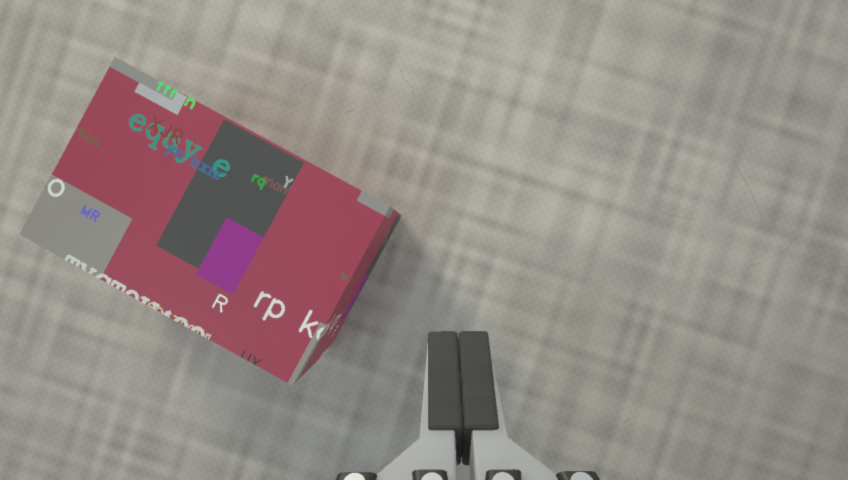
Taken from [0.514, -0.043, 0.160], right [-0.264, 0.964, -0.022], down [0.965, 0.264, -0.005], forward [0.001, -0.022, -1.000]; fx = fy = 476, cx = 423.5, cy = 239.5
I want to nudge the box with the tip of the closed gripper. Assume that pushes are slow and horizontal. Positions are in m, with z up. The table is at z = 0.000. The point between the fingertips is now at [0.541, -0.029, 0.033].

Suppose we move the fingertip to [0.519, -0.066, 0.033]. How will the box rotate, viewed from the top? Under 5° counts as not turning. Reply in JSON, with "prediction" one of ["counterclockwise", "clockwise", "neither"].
{"prediction": "counterclockwise"}
